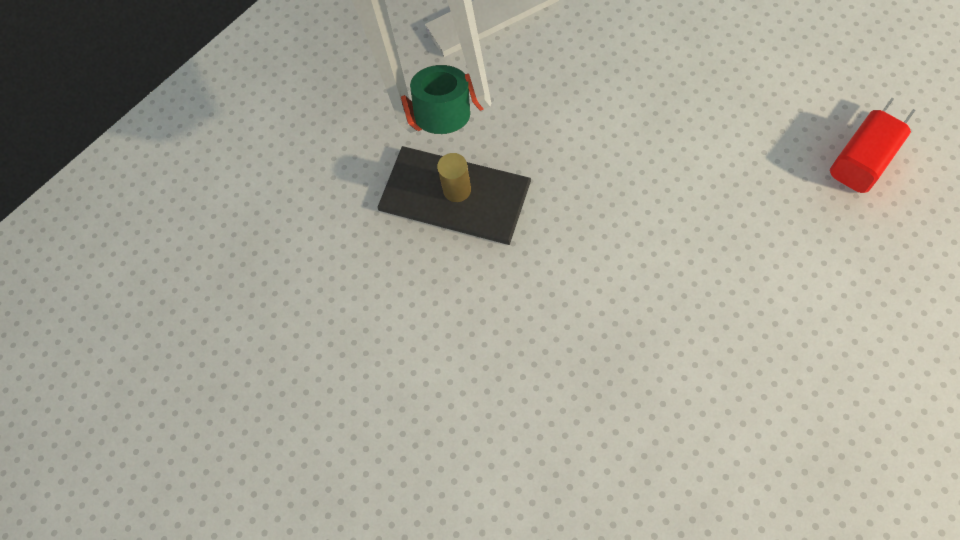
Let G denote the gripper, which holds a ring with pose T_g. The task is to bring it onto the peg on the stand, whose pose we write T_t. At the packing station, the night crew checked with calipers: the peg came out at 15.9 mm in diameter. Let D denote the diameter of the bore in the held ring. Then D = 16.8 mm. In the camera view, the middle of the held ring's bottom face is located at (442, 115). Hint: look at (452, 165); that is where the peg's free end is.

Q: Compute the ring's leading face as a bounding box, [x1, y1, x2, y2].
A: [414, 96, 470, 134]
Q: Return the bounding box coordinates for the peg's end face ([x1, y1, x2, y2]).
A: [437, 152, 467, 178]
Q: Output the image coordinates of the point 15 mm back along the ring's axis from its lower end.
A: (439, 90)
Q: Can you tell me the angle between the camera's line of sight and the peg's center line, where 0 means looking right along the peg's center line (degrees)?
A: 30 deg
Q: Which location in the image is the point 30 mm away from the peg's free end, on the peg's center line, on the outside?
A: (446, 136)
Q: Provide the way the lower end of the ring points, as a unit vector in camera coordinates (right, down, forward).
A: [0.04, 0.61, 0.79]
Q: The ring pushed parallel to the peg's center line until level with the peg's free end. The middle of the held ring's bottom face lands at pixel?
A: (451, 162)
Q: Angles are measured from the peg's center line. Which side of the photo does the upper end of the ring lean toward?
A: The right.
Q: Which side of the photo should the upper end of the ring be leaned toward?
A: The left.
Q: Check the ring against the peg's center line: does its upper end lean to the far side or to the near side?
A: Far side
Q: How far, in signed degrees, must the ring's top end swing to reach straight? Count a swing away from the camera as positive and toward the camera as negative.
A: -15°
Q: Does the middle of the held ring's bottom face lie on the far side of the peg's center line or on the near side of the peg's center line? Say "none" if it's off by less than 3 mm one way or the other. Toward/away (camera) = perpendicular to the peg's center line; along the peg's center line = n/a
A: none
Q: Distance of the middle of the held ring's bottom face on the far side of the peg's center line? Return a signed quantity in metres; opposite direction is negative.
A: 0.002
